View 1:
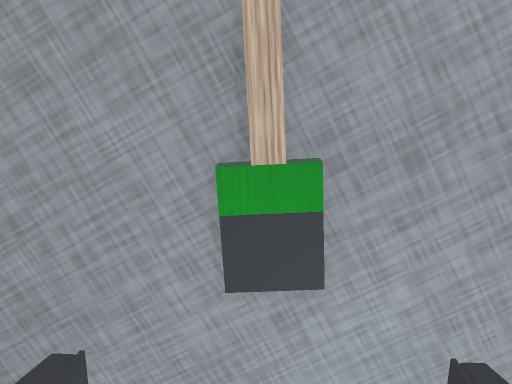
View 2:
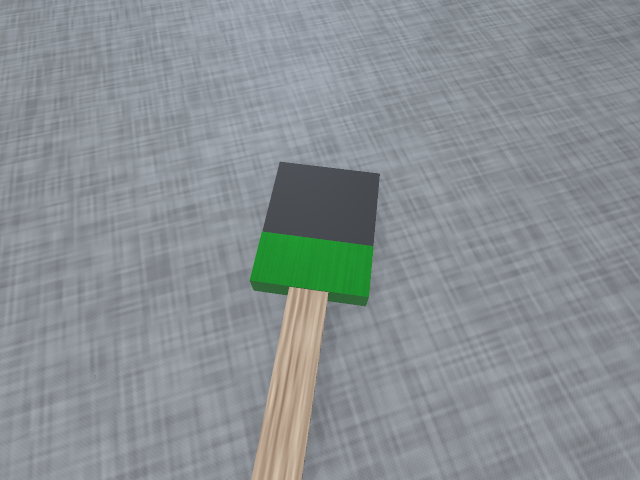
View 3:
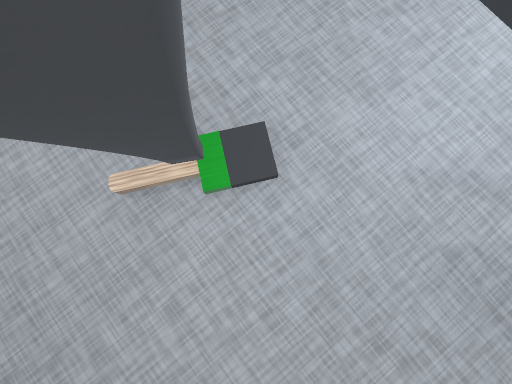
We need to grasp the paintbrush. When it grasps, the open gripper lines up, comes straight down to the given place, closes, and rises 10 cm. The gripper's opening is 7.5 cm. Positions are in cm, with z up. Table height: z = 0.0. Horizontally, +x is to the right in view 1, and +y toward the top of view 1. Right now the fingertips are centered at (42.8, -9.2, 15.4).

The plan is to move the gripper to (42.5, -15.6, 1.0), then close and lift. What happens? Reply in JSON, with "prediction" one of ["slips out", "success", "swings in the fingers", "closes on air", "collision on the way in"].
{"prediction": "closes on air"}
